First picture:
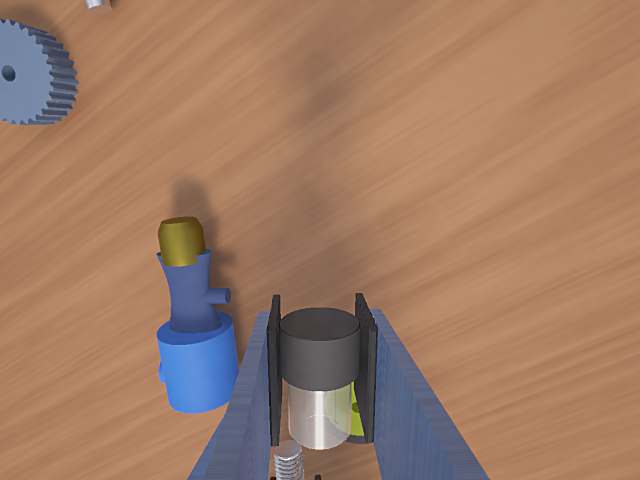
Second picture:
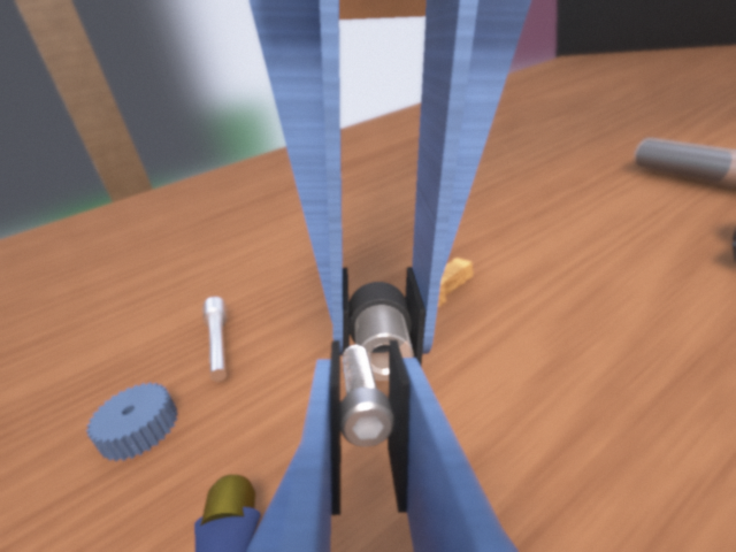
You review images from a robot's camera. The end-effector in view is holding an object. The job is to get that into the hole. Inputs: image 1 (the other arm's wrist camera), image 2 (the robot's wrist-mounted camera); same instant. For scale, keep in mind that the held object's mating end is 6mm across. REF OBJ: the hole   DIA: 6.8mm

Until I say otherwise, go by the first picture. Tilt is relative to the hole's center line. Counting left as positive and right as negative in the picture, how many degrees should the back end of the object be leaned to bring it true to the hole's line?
4°

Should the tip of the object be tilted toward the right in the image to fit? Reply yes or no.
yes

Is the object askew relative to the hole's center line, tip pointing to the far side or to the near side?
Far side

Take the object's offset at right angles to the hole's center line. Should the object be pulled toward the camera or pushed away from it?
pushed

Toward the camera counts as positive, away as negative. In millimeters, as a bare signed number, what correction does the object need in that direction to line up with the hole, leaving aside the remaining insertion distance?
-2.6
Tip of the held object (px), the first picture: (287, 448)
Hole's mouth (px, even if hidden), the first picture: (319, 428)
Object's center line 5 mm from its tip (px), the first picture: (289, 470)
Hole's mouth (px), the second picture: (384, 359)
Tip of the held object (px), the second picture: (355, 356)
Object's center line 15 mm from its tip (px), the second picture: (362, 398)
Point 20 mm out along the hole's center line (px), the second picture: (394, 422)
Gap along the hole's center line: 2.4 mm
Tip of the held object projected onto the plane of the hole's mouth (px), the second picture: (355, 350)
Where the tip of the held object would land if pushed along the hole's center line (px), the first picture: (287, 438)
